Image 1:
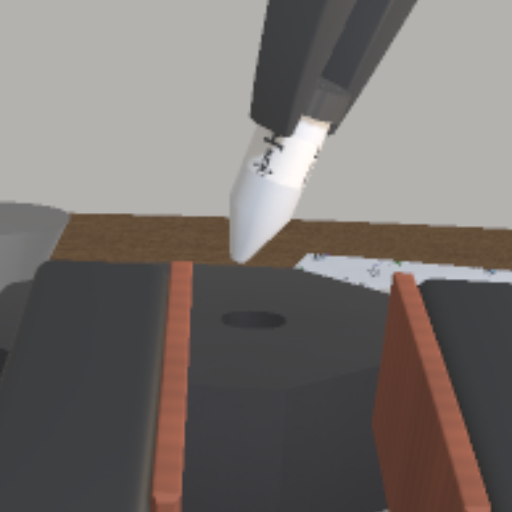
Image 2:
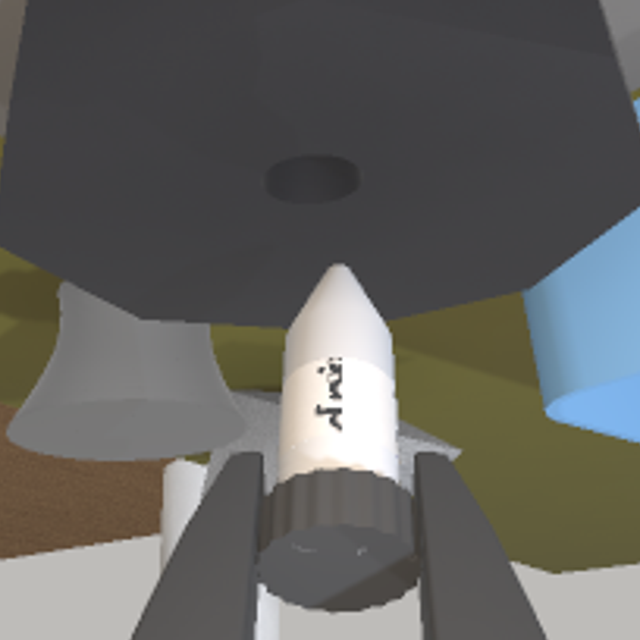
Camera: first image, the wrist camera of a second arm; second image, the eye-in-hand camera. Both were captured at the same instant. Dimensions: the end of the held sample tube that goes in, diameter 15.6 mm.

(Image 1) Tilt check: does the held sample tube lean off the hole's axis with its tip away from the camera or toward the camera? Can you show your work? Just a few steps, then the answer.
If it were straight, the held sample tube would be seen about 78° from end-on
It's seen about 72° from end-on
Its back end leans 78 - 72 = 6° toward the camera, so its tip points away from the camera
=> Away
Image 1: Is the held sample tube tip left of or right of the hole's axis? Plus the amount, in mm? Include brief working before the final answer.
Tip at [237, 259], hole at [253, 319]
Gap along the axis ≈ 15.3 mm
Pushed straight in, it lands at [236, 320]
Its miss has a component of 17.3 px left
Scale that way ≈ 4.1 px/mm
Offset = 17.3 / 4.1 = 4.2 mm
=> Left, 4.2 mm
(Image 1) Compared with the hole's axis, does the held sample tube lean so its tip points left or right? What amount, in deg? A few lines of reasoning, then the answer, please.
Tip at [237, 259]
30 mm back along its center line: [285, 146]
If it were straight, that would be at [239, 134]
The difference has a component of 45.2 px right
At about 4.28 px/mm, that's 45.2 / 4.28 = 10.6 mm
Its back end leans asin(10.6 / 30) = 21° that way, so its tip points left
=> Left, 21°
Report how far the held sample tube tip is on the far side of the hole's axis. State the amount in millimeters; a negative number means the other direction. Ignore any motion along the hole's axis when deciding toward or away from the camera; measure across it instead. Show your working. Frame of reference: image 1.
Image 1: tip at [237, 259], hole at [253, 319]
Image 2: tip at [338, 273], hole at [312, 180]
Let g be the gap along the axis, d the offset away from image 1's camera, and s the offset to the right in image 1
s ≈ -4.2 mm
In image 1 it looks 14.3 mm out along the axis: 0.96 g + 0.27 d = 14.3
In image 2 it looks 3.3 mm across the axis (right is positive): -0.89 d - 0.46 s = 3.3
Solving: g = 15.3 mm, d = -1.5 mm
=> -1.5
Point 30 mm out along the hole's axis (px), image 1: [256, 197]
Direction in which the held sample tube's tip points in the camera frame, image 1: [-0.31, 0.84, 0.44]
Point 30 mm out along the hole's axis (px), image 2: [323, 360]
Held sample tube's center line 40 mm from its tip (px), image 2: [338, 513]
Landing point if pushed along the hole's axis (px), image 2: [332, 188]
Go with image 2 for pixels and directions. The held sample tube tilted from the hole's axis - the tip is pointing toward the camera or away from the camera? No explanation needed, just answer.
Away
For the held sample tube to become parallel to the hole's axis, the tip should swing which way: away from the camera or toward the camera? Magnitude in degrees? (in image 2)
Toward, 21°
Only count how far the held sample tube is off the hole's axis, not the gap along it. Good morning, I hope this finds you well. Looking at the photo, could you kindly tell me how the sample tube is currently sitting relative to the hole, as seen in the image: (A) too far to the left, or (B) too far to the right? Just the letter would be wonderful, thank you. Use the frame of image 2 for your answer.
B
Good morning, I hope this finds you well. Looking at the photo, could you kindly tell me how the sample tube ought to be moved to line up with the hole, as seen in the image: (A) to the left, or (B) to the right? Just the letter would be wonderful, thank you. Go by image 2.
A
